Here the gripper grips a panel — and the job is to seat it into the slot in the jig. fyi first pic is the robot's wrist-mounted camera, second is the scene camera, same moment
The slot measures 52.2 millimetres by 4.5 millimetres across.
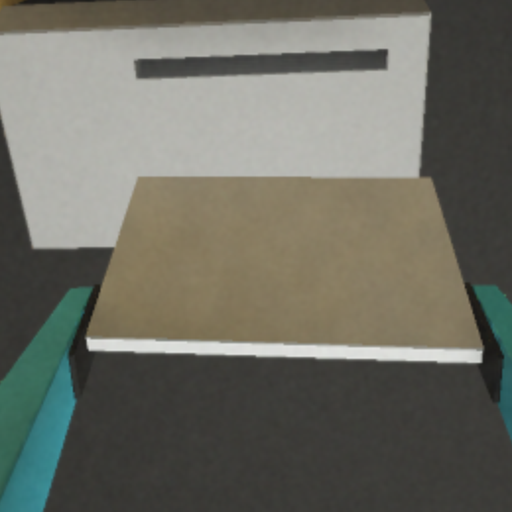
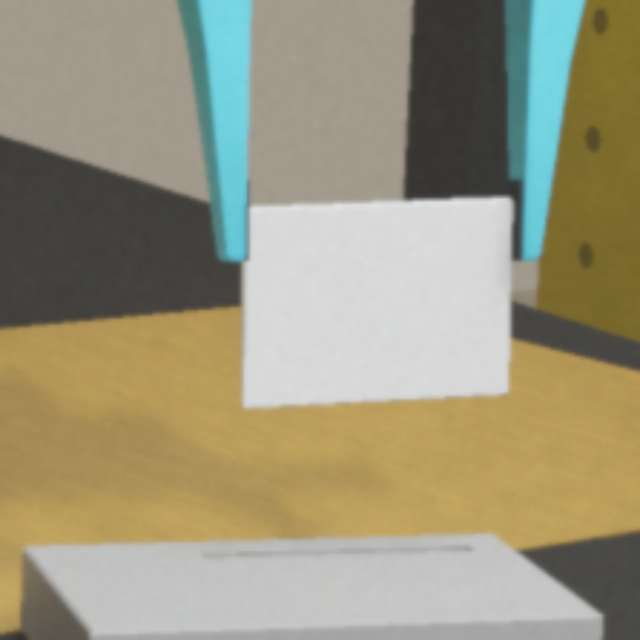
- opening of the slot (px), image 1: (259, 64)
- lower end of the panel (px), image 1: (281, 182)
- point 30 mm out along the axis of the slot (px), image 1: (259, 142)
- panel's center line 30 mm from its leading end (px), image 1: (278, 313)
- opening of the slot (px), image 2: (337, 550)
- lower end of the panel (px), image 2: (375, 399)
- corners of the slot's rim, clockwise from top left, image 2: (198, 551), (466, 544), (473, 550), (204, 557)
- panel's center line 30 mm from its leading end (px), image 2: (377, 237)
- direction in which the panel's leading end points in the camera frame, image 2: [-0.01, 0.98, 0.19]
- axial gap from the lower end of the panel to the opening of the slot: 30.4 mm
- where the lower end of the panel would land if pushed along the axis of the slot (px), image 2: (367, 561)
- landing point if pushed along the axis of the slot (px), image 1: (277, 97)

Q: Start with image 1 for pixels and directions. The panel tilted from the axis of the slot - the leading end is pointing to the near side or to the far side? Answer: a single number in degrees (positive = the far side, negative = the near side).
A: -0.1

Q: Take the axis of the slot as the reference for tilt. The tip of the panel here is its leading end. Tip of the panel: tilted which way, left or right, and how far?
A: 2.2° to the right

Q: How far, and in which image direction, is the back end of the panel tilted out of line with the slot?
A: 2.2° to the left

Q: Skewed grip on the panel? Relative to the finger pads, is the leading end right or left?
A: right

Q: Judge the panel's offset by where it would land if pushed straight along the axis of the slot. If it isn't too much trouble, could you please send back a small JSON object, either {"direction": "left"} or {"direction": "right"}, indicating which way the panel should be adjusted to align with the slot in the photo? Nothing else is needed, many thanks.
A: {"direction": "left"}

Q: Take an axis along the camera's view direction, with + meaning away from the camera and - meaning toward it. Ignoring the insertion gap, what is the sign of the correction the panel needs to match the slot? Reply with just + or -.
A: -

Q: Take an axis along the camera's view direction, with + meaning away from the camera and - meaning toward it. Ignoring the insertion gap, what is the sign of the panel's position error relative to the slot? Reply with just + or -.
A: +

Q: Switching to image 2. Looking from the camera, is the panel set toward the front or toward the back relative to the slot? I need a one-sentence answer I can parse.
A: It is set toward the front.

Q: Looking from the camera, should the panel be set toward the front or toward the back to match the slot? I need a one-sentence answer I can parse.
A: It should be set toward the back.

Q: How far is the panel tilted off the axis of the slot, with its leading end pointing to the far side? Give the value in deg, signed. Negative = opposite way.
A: 0.7
